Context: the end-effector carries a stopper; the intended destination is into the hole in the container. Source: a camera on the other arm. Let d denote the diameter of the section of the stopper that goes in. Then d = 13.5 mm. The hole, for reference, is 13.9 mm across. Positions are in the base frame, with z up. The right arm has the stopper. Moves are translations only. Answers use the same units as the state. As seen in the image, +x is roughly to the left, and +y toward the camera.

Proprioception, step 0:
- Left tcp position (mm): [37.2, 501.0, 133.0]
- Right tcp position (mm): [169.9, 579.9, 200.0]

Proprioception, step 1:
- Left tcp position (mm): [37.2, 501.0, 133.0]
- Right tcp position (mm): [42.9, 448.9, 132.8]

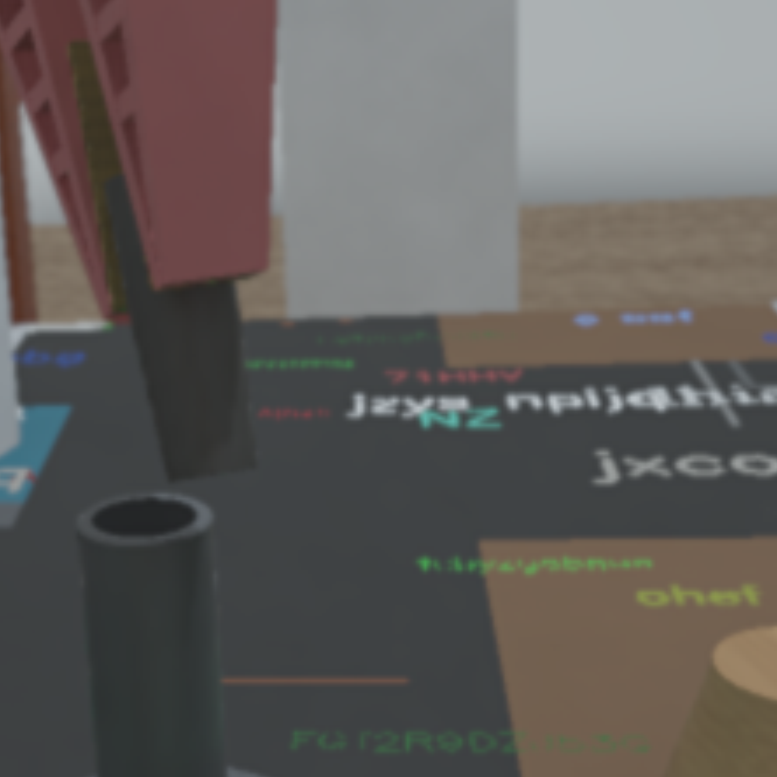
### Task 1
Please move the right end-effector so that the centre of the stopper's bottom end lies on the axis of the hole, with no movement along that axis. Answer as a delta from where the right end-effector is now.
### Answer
[7.9, -11.8, 0.0]
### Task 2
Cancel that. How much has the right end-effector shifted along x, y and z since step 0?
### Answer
[-127.0, -131.0, -67.2]
